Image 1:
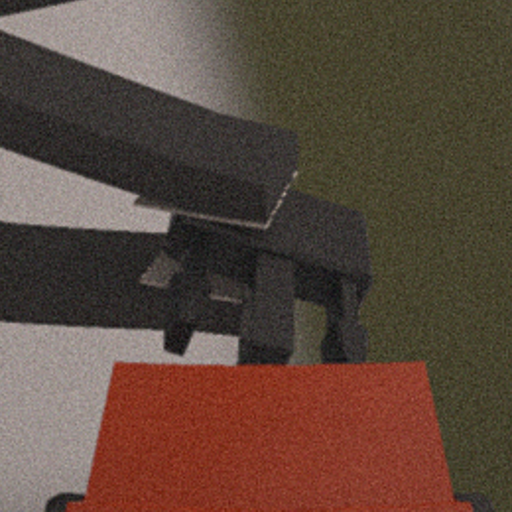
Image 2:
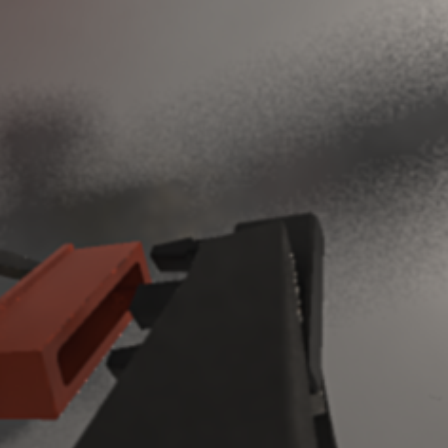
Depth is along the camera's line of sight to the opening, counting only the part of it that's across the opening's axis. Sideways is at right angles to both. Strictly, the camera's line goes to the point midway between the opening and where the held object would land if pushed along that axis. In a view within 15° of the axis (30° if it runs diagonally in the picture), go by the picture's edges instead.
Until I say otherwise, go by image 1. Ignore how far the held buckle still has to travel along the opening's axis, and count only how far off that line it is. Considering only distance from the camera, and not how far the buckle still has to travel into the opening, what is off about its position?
It is too far from the camera
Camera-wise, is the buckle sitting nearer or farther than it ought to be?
farther
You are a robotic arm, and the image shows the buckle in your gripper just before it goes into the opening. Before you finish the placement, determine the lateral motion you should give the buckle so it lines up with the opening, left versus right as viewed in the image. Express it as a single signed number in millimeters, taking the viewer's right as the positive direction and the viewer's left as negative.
+0.7 mm
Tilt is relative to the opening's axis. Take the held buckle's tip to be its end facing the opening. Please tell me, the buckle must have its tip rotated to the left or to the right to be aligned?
To the right.
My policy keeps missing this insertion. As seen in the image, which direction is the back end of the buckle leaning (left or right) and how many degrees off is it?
Right, 1.6 degrees
